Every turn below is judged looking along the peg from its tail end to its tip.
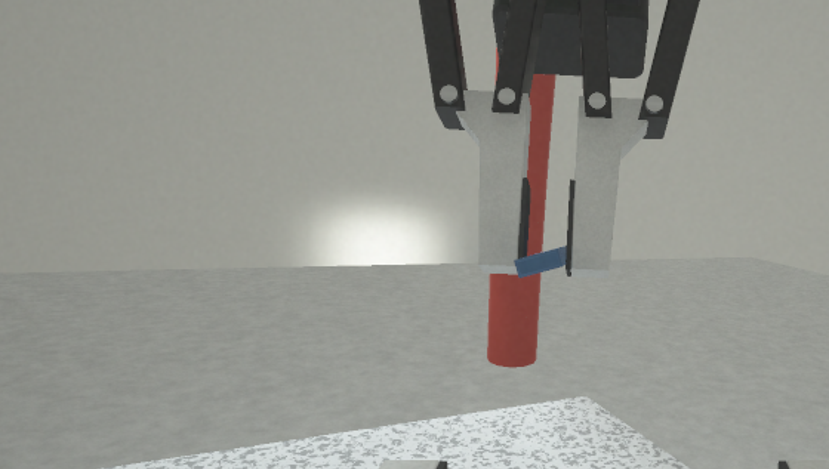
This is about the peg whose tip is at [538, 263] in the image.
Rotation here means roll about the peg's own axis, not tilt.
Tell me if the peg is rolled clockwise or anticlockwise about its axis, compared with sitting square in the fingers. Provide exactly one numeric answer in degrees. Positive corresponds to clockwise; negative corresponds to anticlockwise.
+18
